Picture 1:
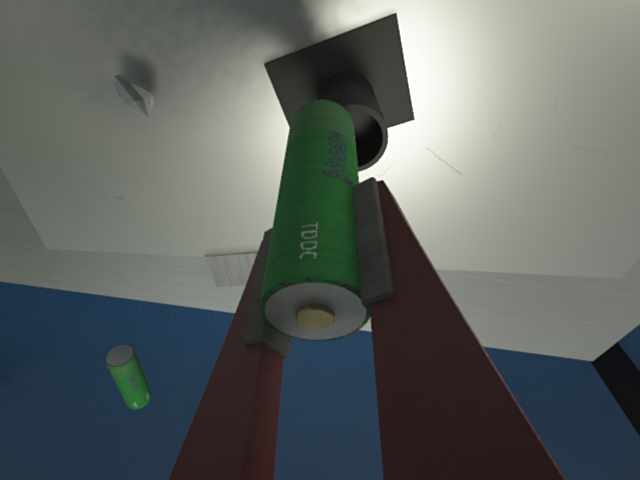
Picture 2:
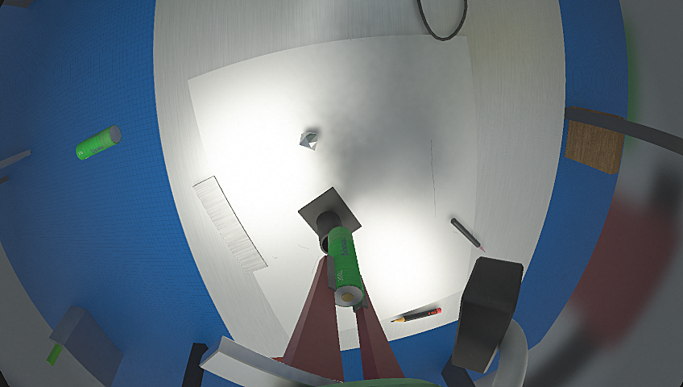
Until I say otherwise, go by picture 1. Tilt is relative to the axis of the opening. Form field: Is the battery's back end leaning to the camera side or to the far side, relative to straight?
The back end leans 6° to the far side.
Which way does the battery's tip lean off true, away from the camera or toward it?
Toward
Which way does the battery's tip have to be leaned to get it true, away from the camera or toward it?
Away
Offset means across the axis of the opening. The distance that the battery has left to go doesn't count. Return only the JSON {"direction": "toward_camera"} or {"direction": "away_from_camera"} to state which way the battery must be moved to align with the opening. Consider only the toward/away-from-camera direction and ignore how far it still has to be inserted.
{"direction": "away_from_camera"}
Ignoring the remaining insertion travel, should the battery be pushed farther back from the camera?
Yes.
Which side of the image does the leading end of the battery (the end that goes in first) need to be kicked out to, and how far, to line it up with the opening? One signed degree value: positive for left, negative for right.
2°
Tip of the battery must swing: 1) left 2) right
1
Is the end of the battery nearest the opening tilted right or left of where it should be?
right
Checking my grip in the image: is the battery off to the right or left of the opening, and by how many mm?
Left, 10 mm
